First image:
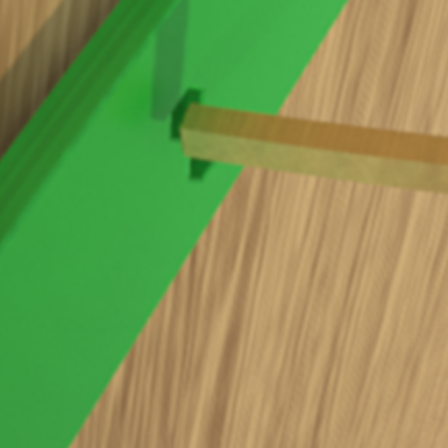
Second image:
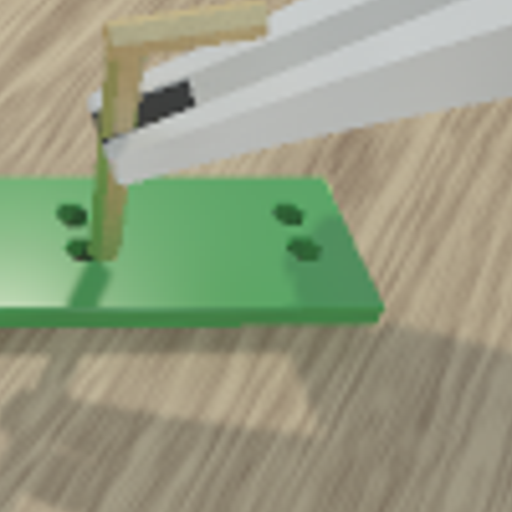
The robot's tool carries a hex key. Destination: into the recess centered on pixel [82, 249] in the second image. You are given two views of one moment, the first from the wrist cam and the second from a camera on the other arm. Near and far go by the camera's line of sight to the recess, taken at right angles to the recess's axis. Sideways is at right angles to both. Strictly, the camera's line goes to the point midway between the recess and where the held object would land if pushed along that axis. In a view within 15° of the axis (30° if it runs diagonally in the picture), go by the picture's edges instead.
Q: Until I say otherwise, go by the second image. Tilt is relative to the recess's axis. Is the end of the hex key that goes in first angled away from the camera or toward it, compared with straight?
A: away
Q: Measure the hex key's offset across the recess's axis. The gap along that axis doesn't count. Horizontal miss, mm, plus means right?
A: 4 mm
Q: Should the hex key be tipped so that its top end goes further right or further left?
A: right
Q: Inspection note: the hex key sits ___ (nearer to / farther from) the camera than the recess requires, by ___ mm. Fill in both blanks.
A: Nearer to, 2 mm
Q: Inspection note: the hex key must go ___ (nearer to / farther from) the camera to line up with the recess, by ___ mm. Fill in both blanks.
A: Farther from, 2 mm
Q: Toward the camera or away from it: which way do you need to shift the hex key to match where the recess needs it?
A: Away
